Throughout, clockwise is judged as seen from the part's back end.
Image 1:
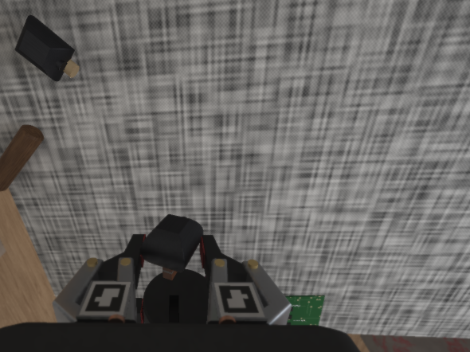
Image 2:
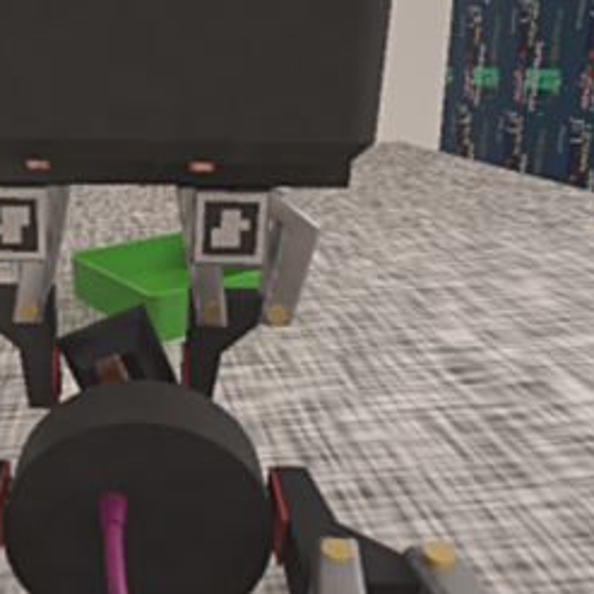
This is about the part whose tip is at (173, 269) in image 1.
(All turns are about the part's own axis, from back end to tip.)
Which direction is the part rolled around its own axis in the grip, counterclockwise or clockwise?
Clockwise
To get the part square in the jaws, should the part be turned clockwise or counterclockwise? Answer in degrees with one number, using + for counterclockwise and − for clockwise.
24.2
